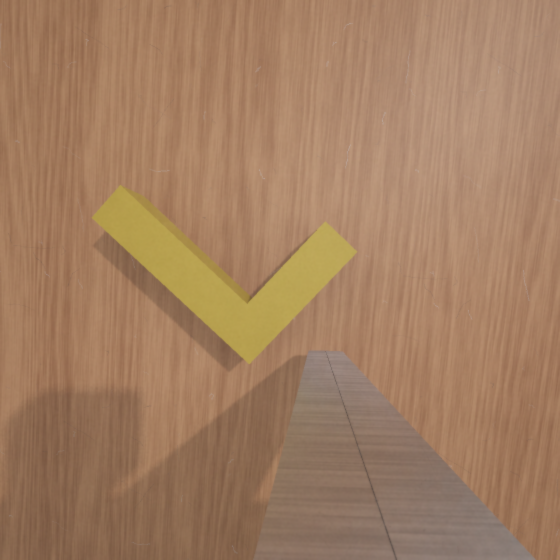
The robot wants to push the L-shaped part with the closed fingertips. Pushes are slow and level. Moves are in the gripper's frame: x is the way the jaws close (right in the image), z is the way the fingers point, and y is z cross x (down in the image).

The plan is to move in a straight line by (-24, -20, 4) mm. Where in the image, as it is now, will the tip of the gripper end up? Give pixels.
(268, 305)

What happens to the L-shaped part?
It slides along with almost no turn.
